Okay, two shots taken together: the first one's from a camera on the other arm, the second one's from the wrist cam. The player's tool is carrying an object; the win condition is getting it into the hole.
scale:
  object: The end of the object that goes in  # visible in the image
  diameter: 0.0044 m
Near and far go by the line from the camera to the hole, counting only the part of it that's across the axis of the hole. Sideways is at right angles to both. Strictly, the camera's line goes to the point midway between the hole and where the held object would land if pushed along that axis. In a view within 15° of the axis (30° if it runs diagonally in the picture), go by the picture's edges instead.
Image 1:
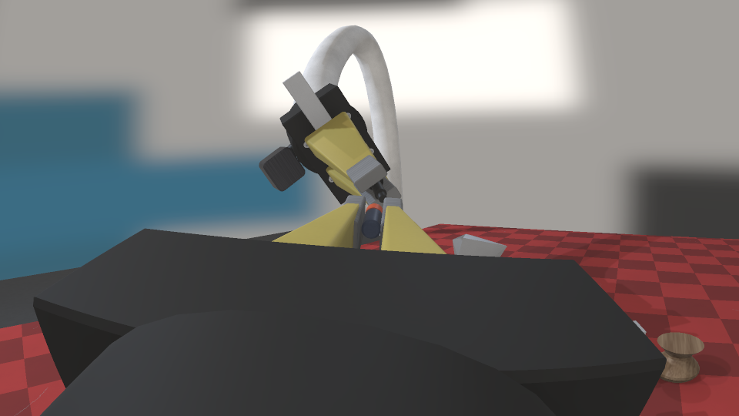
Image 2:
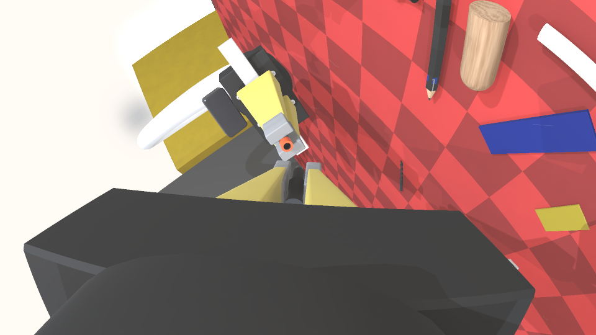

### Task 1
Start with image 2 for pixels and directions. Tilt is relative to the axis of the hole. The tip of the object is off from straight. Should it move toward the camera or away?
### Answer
toward
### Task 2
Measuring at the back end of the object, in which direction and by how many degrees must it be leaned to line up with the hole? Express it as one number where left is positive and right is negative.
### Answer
-12.8°
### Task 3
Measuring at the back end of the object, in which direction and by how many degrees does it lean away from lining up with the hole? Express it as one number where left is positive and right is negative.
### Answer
+12.8°
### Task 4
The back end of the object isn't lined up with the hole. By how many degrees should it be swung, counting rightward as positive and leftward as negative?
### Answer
+12.8°
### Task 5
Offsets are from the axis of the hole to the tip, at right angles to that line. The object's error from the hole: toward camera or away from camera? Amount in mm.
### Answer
Away from camera, 3 mm.
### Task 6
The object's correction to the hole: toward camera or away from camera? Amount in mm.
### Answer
Toward camera, 3 mm.
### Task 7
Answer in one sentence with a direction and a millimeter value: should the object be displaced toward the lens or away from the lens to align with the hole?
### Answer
It should be displaced 3 mm toward the lens.
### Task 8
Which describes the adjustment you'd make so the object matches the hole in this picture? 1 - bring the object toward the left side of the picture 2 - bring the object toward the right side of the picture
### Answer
1
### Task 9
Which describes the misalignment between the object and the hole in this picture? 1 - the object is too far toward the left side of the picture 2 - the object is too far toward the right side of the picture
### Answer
2
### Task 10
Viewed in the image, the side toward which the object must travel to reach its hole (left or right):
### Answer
Left
